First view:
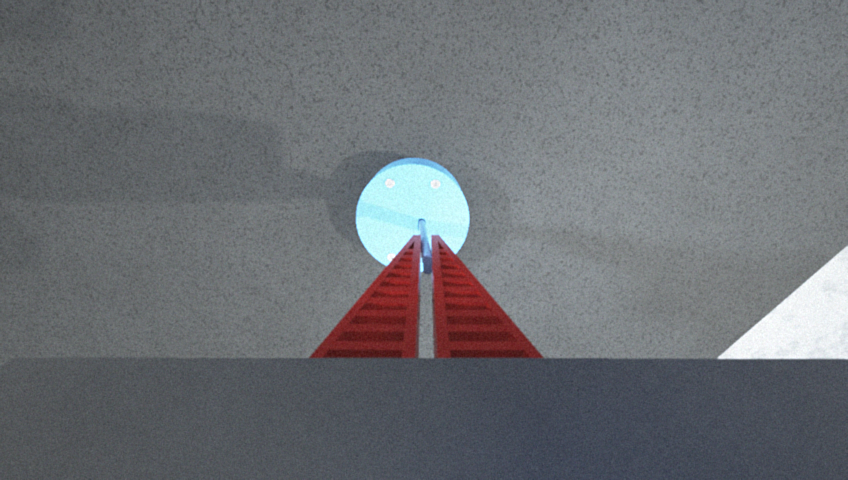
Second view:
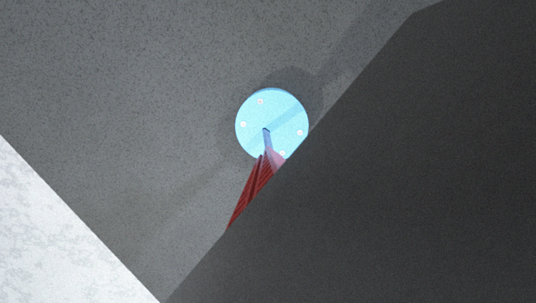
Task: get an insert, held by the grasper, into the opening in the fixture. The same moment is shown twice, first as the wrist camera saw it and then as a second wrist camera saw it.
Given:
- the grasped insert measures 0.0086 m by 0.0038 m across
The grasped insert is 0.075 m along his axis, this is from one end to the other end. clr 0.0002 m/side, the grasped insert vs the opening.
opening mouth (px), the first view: (421, 225)
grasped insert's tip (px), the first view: (421, 226)
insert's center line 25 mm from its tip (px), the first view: (423, 235)
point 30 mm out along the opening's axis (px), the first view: (421, 243)
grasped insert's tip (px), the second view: (266, 132)
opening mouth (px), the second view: (266, 131)
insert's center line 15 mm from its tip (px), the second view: (267, 138)
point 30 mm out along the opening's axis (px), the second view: (265, 141)
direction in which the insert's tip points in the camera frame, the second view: [-0.08, -0.47, 0.88]
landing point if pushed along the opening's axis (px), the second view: (266, 131)
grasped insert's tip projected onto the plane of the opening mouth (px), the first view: (421, 225)
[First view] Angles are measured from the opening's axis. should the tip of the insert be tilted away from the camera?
no
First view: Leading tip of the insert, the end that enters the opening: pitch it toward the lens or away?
Toward the lens
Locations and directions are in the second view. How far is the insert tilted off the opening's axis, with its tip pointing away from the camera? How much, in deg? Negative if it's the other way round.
-6
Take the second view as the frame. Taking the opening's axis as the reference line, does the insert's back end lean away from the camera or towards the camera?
away
